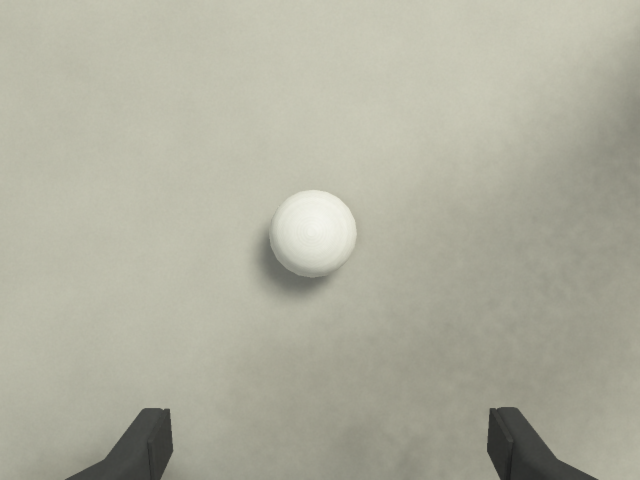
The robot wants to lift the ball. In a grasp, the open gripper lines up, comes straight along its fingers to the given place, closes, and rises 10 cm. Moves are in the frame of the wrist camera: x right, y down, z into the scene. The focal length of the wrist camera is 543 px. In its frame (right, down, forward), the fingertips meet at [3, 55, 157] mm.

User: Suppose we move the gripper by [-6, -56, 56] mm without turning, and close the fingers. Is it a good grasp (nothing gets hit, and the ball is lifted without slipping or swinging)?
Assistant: Yes

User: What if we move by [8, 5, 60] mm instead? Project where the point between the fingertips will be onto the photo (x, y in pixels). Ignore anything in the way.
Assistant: [346, 389]

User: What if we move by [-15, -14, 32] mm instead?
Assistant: [285, 357]

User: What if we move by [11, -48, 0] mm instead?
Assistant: [367, 261]

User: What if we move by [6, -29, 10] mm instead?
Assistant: [347, 323]

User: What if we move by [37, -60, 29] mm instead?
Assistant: [436, 224]
